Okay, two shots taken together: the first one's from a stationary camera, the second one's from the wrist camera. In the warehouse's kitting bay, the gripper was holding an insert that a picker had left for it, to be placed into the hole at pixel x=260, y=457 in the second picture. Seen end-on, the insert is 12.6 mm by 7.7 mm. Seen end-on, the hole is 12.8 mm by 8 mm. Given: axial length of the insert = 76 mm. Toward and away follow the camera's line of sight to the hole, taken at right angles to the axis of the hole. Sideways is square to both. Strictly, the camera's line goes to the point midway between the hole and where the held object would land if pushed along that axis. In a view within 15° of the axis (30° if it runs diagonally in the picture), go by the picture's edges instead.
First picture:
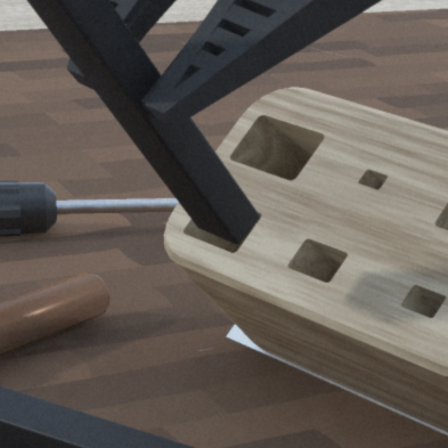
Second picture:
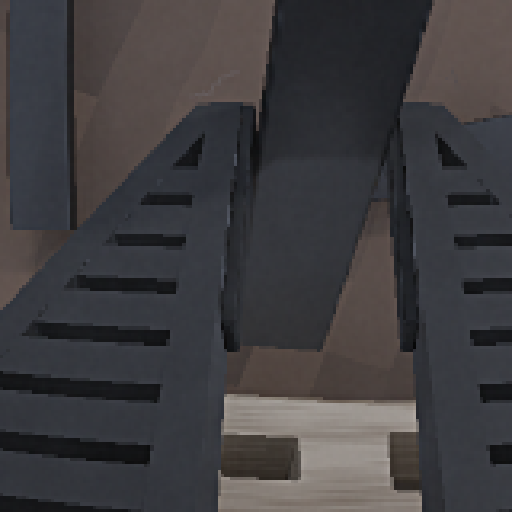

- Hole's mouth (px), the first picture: [317, 260]
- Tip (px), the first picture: [228, 221]
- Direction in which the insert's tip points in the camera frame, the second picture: [-0.14, 0.72, 0.68]
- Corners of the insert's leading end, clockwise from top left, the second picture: [236, 296], [324, 304], [323, 351], [232, 343]
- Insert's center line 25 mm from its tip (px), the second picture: [301, 223]
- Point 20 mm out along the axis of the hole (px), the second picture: [271, 402]
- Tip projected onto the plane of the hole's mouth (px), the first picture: [293, 293]

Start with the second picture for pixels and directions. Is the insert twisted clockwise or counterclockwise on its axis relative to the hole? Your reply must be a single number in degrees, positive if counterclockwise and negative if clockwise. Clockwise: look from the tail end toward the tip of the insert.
-2

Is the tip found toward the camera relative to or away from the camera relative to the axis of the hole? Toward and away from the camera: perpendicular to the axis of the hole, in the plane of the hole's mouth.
Away

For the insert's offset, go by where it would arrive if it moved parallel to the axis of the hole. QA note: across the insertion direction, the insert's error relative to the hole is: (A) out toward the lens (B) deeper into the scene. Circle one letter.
B
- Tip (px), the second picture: [279, 323]
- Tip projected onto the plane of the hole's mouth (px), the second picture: [262, 410]
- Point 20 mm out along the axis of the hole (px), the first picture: [272, 207]

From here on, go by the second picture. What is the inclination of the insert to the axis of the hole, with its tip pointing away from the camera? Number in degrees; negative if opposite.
5
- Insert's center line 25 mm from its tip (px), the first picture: [168, 139]
